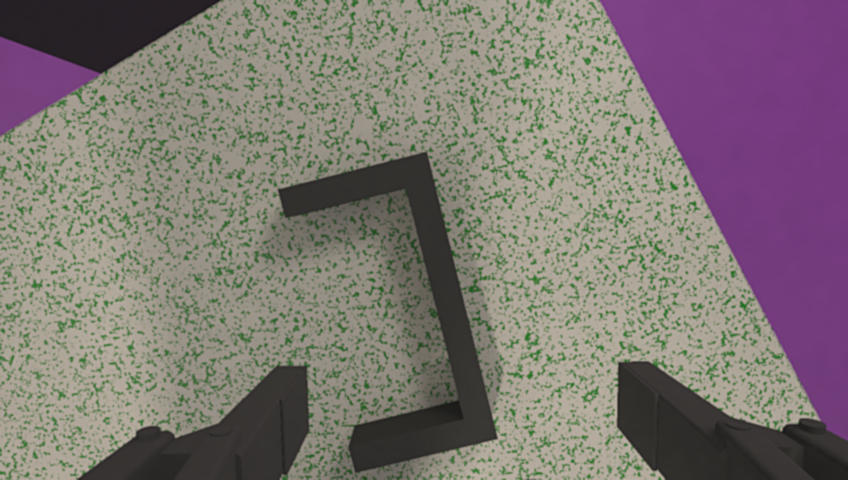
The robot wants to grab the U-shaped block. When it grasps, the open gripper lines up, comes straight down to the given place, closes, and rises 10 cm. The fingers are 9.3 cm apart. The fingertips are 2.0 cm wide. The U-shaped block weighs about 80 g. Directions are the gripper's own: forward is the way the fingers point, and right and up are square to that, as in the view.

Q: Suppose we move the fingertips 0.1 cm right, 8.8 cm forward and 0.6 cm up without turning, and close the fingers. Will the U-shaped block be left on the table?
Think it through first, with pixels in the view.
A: Open fingertips: (351, 311) and (549, 309)
Their height above the table: 3.1 cm
Way in: clear.
Between the pads: nothing. They close 0.6 cm short of it.
Answer: Yes.

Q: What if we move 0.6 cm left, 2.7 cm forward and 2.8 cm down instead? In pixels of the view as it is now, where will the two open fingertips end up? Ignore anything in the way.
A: (311, 444) and (570, 441)

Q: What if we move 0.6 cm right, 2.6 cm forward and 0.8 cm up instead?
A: (341, 347) and (606, 343)

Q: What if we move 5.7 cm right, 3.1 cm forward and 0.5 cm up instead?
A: (486, 349) and (746, 346)

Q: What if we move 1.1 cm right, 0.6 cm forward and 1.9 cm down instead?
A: (350, 447) and (643, 444)

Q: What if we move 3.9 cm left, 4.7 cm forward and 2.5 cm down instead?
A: (239, 415) and (474, 412)

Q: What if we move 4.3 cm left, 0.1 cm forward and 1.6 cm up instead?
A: (165, 347) and (472, 343)
